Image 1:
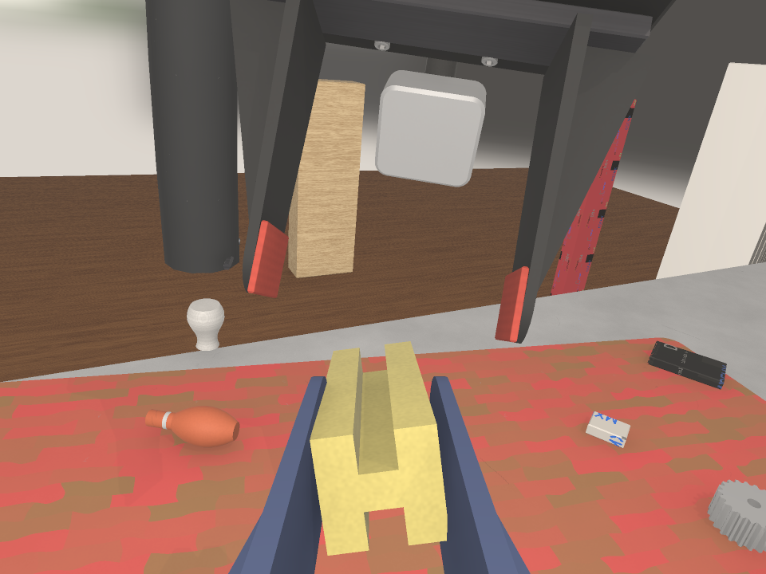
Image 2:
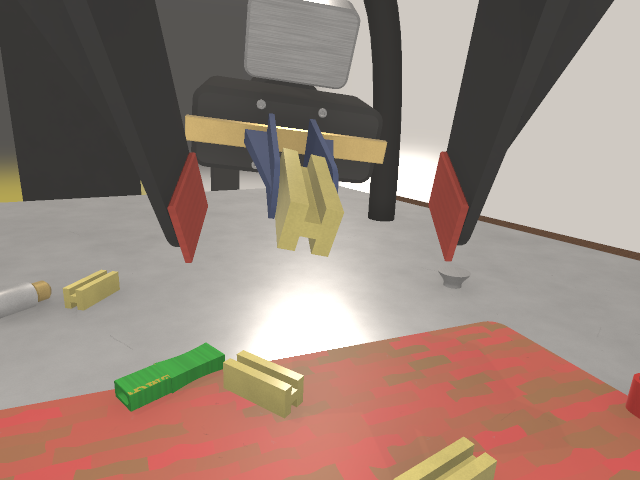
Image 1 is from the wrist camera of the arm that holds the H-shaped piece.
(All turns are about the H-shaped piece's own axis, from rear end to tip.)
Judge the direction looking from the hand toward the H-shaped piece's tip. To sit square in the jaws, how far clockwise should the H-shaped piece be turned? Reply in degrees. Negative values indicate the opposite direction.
7

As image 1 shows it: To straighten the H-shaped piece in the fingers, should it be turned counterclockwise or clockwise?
Clockwise
